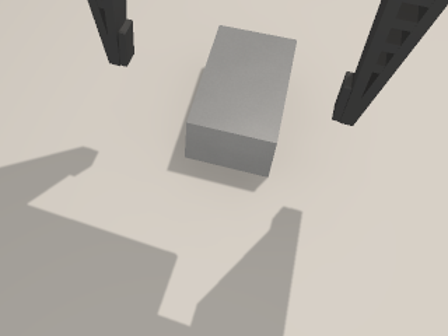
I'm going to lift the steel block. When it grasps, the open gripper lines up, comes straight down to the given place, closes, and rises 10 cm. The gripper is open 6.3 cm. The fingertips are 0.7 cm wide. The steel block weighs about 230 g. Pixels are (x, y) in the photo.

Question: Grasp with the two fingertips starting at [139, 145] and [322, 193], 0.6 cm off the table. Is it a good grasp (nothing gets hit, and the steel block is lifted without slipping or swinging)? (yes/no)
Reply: no
